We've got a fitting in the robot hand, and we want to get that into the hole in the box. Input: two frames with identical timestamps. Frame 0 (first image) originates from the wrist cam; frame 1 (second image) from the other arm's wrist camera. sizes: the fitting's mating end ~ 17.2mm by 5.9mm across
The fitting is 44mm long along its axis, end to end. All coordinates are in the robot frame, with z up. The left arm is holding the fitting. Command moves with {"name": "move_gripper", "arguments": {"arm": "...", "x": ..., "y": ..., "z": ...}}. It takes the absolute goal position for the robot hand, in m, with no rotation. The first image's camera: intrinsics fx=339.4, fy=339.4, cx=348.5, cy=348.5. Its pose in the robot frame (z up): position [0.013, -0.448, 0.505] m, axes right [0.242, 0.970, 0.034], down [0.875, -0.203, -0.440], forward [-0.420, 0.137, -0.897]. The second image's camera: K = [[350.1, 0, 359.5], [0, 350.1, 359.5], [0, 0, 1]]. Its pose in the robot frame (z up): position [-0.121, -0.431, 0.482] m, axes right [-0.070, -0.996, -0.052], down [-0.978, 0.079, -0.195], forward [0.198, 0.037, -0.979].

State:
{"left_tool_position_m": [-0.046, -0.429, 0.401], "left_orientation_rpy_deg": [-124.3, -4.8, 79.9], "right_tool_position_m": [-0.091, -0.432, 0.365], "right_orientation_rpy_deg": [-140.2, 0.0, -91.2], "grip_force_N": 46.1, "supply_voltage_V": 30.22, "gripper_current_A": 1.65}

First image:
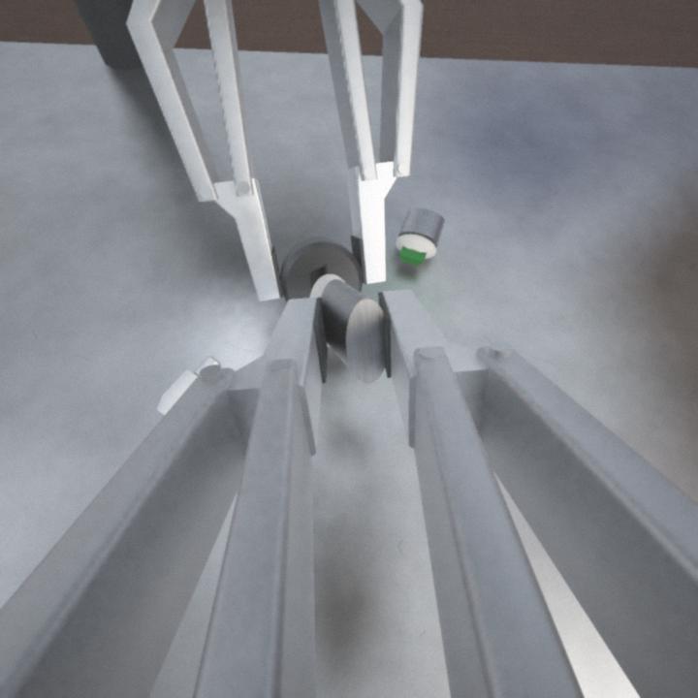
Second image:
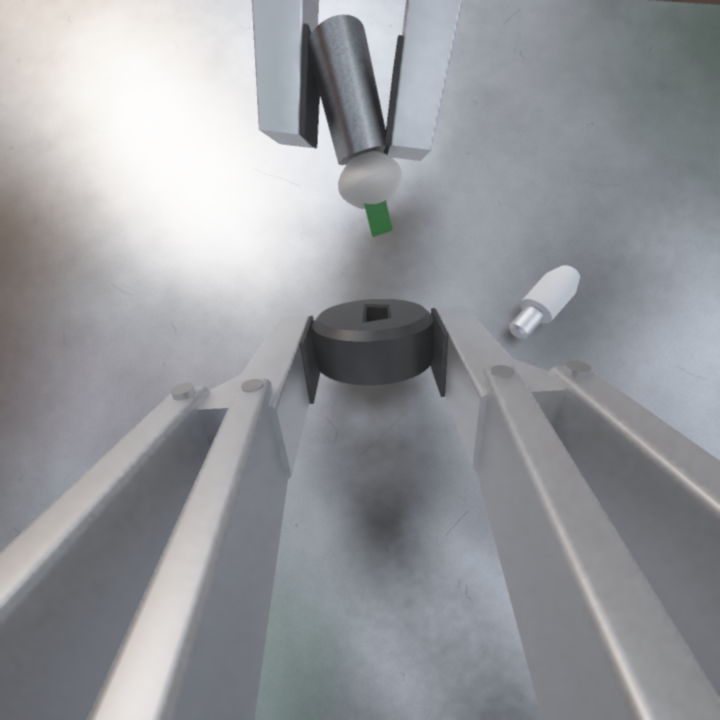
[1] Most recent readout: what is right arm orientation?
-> [-140.2, 0.0, -91.2]

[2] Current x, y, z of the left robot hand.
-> [-0.046, -0.429, 0.401]

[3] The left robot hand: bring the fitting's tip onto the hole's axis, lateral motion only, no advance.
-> {"name": "move_gripper", "arguments": {"arm": "left", "x": -0.045, "y": -0.427, "z": 0.400}}
